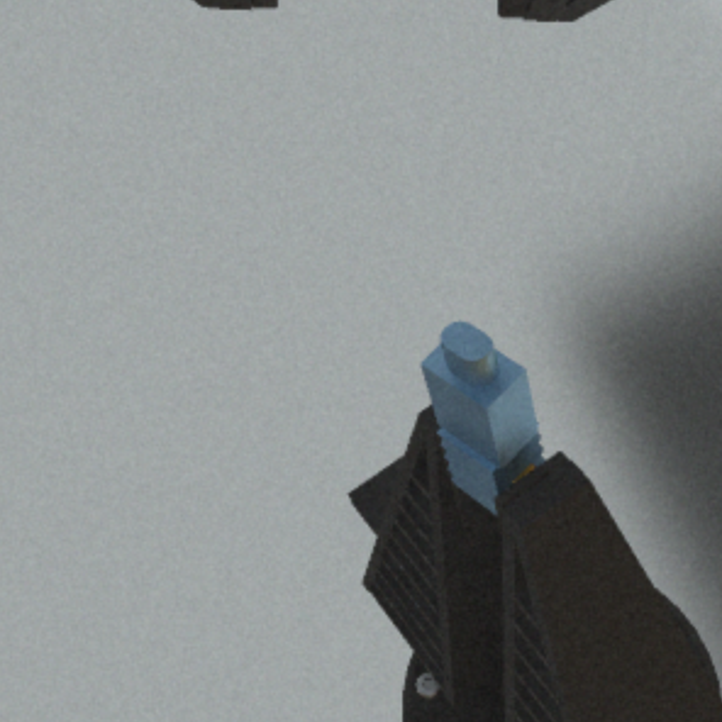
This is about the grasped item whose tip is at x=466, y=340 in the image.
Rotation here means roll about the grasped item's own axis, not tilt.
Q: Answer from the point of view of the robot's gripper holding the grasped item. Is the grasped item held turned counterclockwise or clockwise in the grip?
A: Clockwise

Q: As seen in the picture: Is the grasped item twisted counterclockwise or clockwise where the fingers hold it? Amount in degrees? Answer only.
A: 11° counterclockwise

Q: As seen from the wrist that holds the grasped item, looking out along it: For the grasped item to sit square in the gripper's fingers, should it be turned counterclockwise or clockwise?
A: Counterclockwise

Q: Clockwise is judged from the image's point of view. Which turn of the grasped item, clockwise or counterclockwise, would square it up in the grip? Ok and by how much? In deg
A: 11° clockwise
